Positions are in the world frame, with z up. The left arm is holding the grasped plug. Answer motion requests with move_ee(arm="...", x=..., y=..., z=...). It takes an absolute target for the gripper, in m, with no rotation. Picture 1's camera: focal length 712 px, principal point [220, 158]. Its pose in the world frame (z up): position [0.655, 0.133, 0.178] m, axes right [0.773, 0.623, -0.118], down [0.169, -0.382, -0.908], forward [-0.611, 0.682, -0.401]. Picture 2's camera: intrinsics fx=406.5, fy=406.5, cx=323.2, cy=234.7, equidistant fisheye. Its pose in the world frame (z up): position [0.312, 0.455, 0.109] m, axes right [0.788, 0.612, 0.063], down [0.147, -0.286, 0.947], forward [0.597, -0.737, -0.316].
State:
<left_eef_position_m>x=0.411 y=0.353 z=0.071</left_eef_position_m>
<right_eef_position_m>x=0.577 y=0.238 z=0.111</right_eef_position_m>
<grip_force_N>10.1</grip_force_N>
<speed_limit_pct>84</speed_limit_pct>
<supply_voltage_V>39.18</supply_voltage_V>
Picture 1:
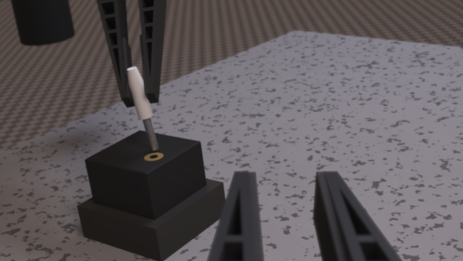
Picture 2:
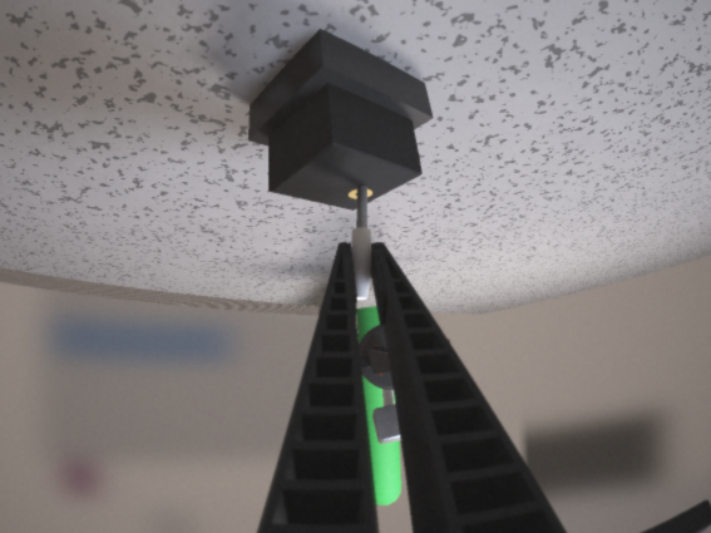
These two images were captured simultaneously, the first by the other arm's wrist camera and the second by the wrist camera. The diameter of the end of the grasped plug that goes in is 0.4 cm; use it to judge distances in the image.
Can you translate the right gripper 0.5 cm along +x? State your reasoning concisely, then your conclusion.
Now at x=0.577 y=0.238 z=0.111
Move by x=0.005 y=0.000 z=0.000
x: 0.577 + 0.005 = 0.582
y: 0.238 + 0.000 = 0.238
z: 0.111 + 0.000 = 0.111
Final answer: move_ee(arm="right", x=0.582, y=0.238, z=0.111)
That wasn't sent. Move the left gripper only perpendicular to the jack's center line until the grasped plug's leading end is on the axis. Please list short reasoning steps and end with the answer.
Now at x=0.411 y=0.353 z=0.071
Move by x=0.005 y=-0.006 z=0.000
x: 0.411 + 0.005 = 0.416
y: 0.353 - 0.006 = 0.347
z: 0.071 + 0.000 = 0.071
Final answer: move_ee(arm="left", x=0.416, y=0.347, z=0.071)
